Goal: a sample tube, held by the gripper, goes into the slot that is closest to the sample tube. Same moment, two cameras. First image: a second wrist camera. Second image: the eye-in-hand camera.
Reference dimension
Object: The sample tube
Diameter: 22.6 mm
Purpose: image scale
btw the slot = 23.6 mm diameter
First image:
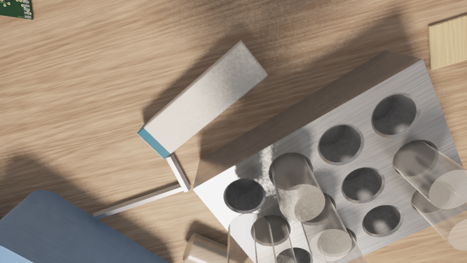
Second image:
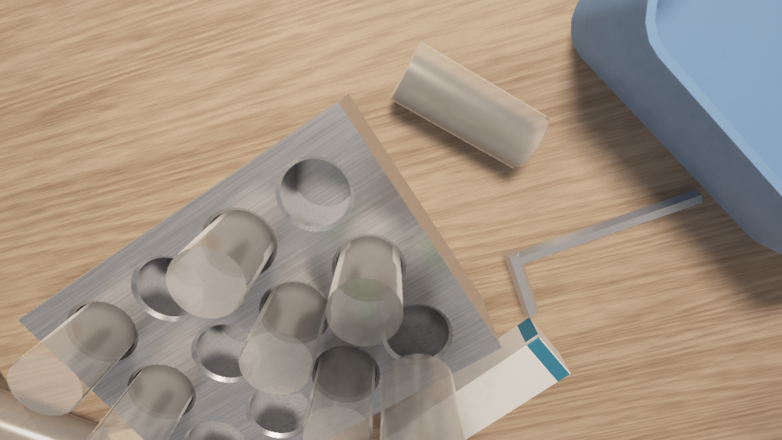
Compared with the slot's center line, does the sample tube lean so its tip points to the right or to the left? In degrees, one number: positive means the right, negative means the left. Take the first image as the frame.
0
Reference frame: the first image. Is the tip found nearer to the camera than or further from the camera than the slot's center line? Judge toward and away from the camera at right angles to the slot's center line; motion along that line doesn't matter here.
Further
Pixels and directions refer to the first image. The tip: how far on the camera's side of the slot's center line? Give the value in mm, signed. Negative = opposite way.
-1
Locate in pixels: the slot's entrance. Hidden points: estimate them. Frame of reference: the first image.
x=244, y=196
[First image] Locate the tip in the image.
x=249, y=229
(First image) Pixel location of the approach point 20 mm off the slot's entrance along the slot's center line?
x=245, y=218
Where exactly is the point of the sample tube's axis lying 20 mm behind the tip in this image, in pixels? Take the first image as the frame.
x=251, y=259
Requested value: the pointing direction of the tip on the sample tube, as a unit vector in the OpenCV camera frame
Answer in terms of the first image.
[0.00, -0.36, 0.93]
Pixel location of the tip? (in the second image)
x=417, y=381
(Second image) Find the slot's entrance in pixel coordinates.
x=417, y=335
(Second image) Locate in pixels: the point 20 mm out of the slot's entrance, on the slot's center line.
x=420, y=369
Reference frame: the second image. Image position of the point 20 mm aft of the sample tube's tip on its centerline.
x=421, y=431
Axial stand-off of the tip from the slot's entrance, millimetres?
27 mm
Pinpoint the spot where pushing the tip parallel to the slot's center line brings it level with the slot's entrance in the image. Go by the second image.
x=413, y=333
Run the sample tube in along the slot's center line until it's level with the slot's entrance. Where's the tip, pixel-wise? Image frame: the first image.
x=246, y=198
